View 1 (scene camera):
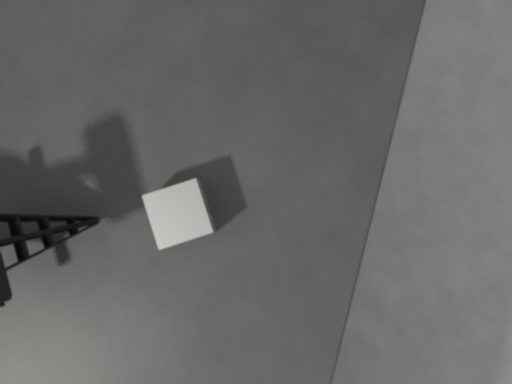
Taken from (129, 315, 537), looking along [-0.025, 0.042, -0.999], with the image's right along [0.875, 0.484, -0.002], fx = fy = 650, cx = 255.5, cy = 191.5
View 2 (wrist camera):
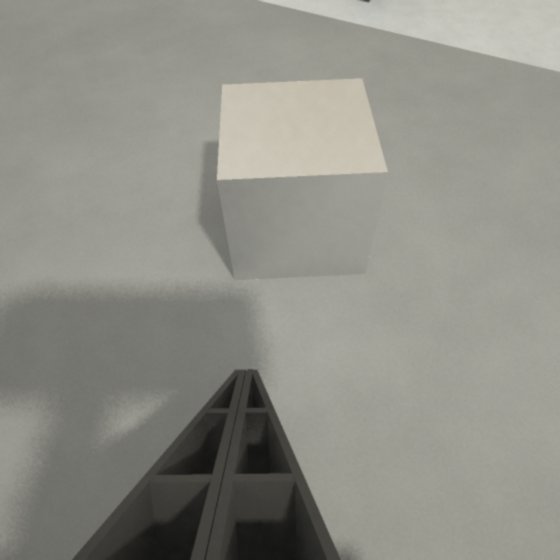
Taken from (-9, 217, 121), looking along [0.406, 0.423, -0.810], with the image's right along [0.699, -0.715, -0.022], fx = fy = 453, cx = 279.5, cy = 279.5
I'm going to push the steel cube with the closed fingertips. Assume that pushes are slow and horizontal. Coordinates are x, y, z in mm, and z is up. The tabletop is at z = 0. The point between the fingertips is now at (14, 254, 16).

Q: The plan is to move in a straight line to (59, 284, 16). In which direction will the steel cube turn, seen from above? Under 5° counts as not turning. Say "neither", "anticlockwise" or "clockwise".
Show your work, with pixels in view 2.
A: The push goes from (247, 391) to (284, 230).
In view 2, it goes mostly up.
The center of mass is at (296, 182). Projected to the push's height, it's at (296, 196).
The push's line passes through the center of mass.
Pushing up, through the center of mass, slides it with almost no turn.
Answer: neither
